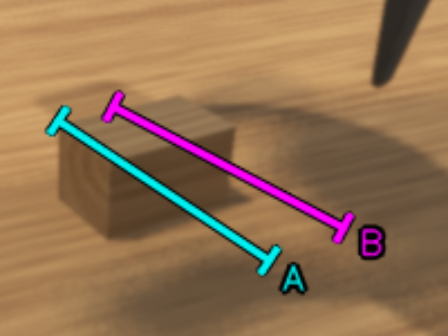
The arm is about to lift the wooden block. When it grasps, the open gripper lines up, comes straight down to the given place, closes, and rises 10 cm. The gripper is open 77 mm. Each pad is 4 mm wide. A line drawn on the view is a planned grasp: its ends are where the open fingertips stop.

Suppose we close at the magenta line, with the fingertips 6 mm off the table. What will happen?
It slips out as the fingers close.
